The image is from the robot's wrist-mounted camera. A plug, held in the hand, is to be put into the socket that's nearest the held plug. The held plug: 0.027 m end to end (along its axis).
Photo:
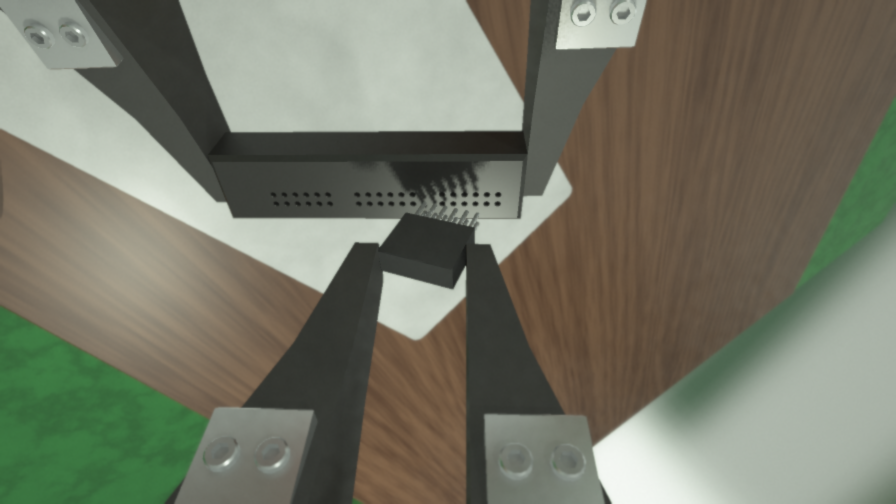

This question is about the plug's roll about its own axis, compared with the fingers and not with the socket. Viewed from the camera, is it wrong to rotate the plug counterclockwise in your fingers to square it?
Yes

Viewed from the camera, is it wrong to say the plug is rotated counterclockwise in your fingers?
No

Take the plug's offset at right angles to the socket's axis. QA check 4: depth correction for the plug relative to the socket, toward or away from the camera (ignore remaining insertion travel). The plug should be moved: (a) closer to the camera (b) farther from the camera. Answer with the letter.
a

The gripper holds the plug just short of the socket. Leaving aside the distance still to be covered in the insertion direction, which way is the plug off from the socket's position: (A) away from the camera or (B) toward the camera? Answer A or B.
A

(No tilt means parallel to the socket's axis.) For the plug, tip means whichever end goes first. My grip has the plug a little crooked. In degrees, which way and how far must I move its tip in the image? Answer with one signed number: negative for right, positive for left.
20.3°

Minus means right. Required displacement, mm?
-5.9 mm

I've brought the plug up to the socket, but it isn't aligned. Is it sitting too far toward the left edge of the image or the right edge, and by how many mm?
The left edge, 5.9 mm
